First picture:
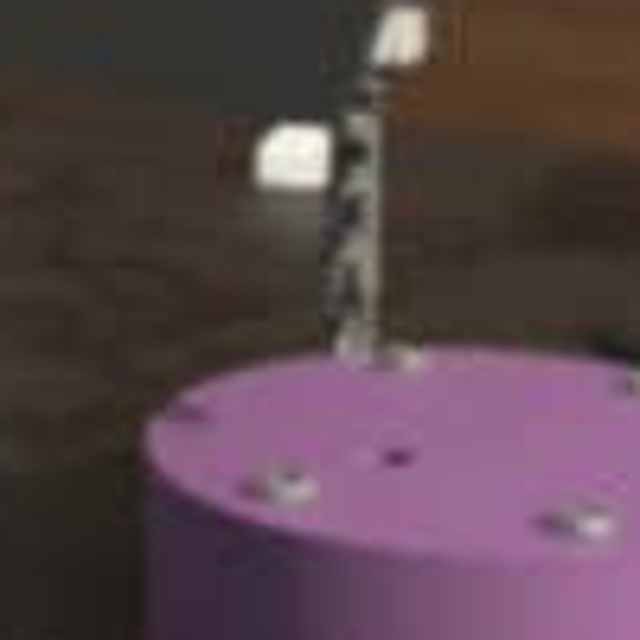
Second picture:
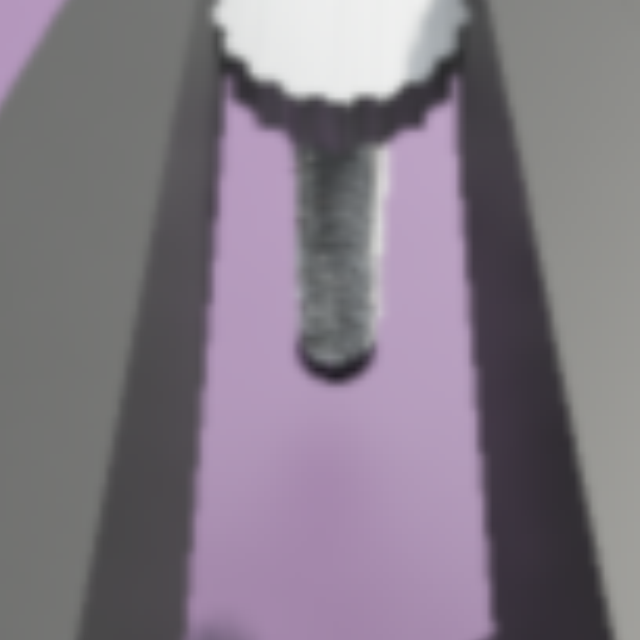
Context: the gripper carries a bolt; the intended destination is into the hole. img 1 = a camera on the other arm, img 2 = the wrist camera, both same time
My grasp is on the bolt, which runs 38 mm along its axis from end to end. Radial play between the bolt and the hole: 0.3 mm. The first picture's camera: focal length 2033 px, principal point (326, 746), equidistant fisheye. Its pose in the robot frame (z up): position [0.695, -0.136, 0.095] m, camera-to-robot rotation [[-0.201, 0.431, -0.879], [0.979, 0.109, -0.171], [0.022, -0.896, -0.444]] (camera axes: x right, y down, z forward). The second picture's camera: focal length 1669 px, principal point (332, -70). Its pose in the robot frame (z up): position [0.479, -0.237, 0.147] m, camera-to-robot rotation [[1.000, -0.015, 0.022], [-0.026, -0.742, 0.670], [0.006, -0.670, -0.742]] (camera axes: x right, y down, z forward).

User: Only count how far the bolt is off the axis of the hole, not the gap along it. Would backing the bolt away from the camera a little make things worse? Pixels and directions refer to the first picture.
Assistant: Yes
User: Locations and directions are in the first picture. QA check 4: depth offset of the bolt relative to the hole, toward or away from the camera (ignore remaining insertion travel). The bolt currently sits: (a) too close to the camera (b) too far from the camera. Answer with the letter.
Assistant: b
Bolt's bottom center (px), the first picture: (346, 355)
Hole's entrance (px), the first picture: (383, 457)
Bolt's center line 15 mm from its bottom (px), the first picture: (350, 221)
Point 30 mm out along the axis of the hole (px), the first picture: (392, 191)
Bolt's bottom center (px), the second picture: (337, 329)
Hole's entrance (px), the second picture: (335, 347)
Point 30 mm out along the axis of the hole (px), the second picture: (339, 133)
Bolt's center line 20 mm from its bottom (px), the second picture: (339, 178)
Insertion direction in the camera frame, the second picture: [-0.01, 0.67, 0.74]
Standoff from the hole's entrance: 11.4 mm
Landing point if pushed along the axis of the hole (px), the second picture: (336, 399)
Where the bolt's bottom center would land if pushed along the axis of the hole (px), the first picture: (344, 453)
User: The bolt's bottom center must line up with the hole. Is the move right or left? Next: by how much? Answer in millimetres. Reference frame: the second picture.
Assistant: Left, 0.1 mm
